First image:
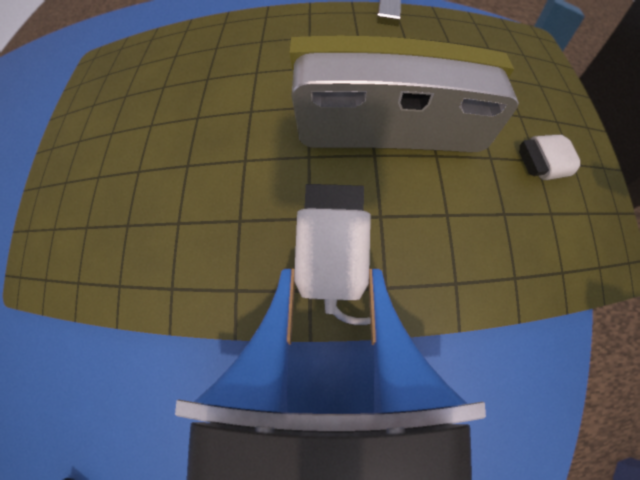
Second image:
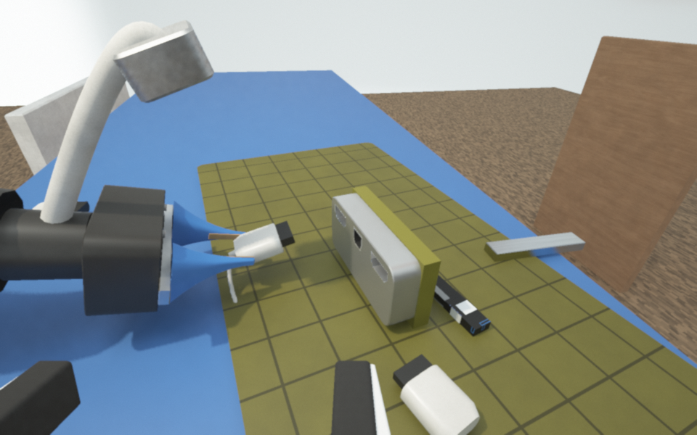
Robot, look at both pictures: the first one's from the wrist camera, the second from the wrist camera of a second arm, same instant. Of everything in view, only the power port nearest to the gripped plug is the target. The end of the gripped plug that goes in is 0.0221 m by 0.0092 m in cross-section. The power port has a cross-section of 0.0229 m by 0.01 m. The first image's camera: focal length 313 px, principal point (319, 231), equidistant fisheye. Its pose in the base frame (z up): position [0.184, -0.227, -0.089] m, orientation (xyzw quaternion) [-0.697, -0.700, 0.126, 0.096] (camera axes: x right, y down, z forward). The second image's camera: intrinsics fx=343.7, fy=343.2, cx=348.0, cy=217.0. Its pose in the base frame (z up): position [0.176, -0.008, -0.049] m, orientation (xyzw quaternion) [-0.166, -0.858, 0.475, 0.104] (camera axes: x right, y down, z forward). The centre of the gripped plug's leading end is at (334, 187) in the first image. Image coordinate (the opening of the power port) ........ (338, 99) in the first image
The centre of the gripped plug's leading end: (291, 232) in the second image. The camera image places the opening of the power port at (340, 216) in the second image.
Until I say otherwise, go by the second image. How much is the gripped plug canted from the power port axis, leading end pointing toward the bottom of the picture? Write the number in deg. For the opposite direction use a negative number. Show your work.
Leading end at (291, 232)
30 mm back along its center line: (253, 246)
If it were straight, that would be at (252, 240)
The difference has a component of 5.9 px toward the bottom of the picture
At about 1.33 px/mm, that's 5.9 / 1.33 = 4.4 mm
Its back end leans asin(4.4 / 30) = 8° that way, so its leading end points toward the top of the picture
Answer: -8
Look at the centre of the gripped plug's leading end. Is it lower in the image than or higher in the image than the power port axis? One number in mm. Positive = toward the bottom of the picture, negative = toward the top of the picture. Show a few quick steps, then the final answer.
Leading end at (291, 232), power port at (340, 216)
Gap along the axis ≈ 39.6 mm
Pushed straight in, it lands at (339, 222)
Its miss has a component of 5.9 px toward the bottom of the picture
Scale that way ≈ 1.24 px/mm
Offset = 5.9 / 1.24 = 4.8 mm
Answer: 4.8
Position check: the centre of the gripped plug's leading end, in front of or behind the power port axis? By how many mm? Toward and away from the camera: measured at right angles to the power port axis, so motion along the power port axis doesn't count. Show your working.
The second image: leading end at (291, 232), power port at (340, 216)
The first image: leading end at (334, 187), power port at (338, 99)
Let g be the gap along the axis, d the offset away from the second image's camera, and s the offset downward in the second image
s ≈ 4.8 mm
In the second image it looks 39.4 mm out along the axis: 0.95 g + 0.31 d = 39.4
In the first image it looks -2.4 mm across the axis (right is positive): -0.84 d + 0.54 s = -2.4
Solving: g = 39.5 mm, d = 5.9 mm
Answer: behind, 5.9 mm
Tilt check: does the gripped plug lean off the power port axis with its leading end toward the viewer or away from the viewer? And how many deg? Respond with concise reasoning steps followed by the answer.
If it were straight, the gripped plug would be seen about 80° from end-on
It's seen about 89° from end-on
Its back end leans 89 - 80 = 9° away from the viewer, so its leading end points toward the viewer
Answer: toward, 9 degrees
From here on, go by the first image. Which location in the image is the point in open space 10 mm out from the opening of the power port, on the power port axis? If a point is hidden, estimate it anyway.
(339, 116)
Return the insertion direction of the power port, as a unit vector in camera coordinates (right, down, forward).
[0.01, -0.95, 0.31]
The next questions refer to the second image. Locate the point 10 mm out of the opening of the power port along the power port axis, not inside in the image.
(328, 218)
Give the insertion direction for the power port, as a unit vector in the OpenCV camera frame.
[0.92, -0.19, 0.34]
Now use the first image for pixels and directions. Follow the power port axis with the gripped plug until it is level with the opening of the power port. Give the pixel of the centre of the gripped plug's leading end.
(333, 109)
